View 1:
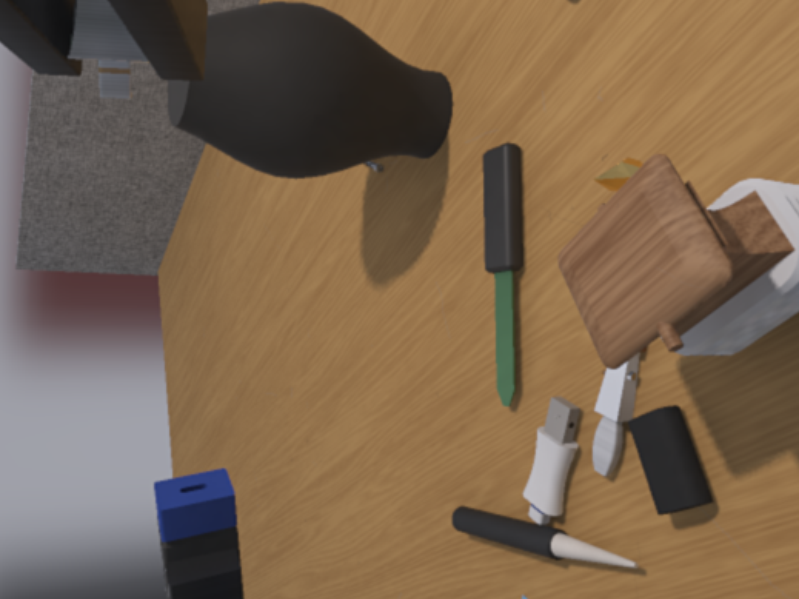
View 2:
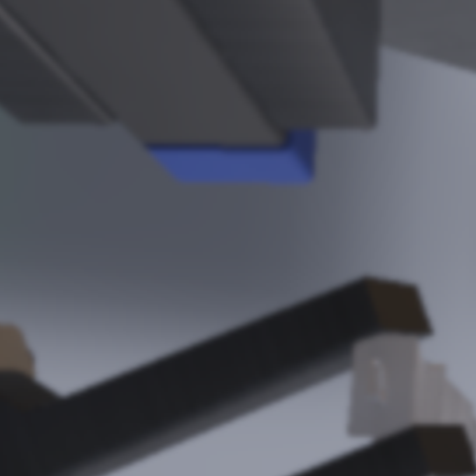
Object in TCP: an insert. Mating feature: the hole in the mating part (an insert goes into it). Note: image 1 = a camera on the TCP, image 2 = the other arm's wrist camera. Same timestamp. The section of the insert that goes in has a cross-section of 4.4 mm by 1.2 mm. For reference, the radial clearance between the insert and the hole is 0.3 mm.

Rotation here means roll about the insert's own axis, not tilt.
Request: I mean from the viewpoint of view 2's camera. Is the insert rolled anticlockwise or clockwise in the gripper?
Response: Clockwise
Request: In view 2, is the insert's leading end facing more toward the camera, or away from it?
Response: Toward
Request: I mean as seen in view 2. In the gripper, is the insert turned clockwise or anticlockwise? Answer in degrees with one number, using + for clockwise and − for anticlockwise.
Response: +23.5
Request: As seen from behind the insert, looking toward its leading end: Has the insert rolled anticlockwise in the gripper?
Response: Yes
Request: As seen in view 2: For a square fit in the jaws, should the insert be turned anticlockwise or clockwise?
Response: Anticlockwise
